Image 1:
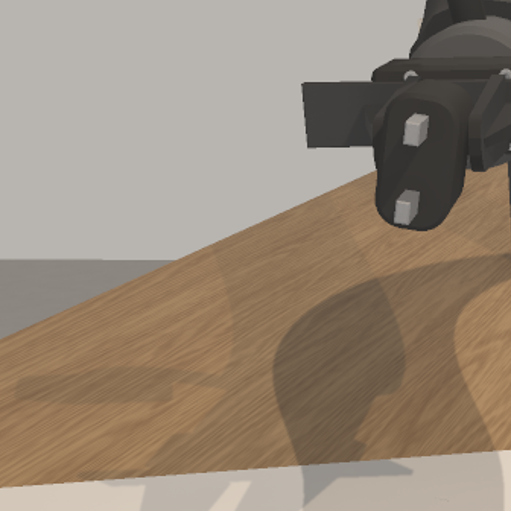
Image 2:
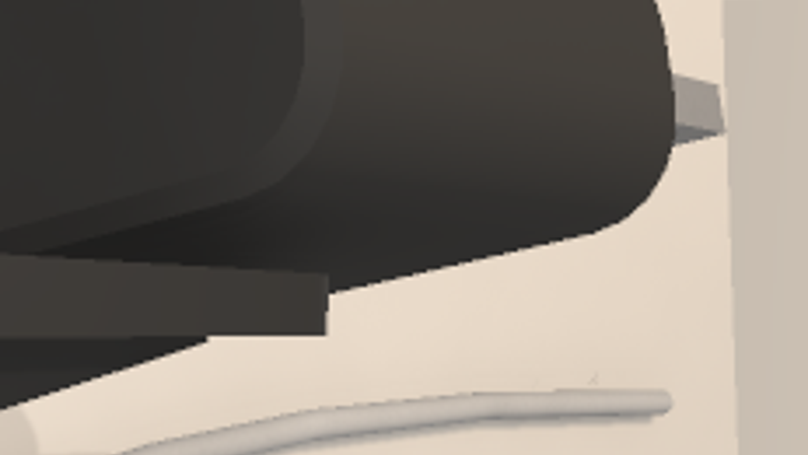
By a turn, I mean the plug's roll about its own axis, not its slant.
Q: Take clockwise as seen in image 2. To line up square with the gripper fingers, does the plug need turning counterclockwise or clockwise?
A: Clockwise
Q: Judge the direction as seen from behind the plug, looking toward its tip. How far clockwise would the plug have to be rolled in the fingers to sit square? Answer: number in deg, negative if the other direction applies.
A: 11
